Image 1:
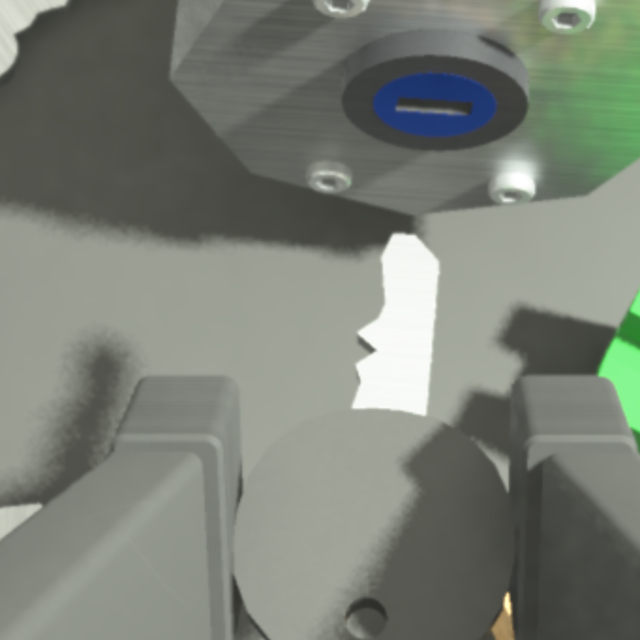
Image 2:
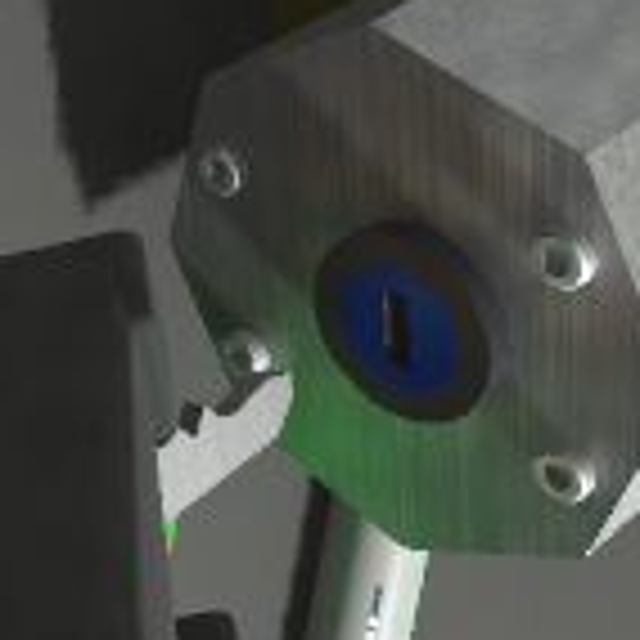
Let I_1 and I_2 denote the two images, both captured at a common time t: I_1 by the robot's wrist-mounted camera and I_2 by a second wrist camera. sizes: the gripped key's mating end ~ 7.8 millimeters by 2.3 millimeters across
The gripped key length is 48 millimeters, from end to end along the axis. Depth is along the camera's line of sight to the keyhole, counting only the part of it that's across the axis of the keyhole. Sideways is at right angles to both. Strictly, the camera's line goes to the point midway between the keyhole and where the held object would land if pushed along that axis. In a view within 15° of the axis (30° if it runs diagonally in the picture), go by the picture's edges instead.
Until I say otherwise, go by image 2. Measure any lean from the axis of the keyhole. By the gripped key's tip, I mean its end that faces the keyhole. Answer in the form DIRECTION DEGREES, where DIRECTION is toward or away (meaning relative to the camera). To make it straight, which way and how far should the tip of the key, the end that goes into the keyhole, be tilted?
toward 6
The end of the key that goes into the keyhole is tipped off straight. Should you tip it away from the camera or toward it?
toward
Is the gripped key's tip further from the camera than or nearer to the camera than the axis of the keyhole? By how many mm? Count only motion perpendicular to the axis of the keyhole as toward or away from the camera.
Nearer, 2 mm
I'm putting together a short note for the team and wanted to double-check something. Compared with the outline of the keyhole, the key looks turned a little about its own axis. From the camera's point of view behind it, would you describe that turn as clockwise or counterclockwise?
Counterclockwise
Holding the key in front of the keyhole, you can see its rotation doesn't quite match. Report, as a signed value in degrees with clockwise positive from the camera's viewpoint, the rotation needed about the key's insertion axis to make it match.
+4 degrees
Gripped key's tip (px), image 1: (404, 240)
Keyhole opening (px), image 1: (434, 105)
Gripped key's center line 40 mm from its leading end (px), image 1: (368, 598)
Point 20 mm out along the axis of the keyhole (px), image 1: (428, 268)
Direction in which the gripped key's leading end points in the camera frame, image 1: [0.10, -0.87, 0.48]
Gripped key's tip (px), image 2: (281, 382)
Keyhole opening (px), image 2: (397, 329)
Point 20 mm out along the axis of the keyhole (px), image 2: (263, 423)
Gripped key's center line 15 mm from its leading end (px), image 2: (181, 456)
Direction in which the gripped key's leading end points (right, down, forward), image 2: [0.70, -0.40, 0.59]
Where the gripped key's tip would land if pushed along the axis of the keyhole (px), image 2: (393, 305)
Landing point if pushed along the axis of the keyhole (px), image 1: (410, 105)
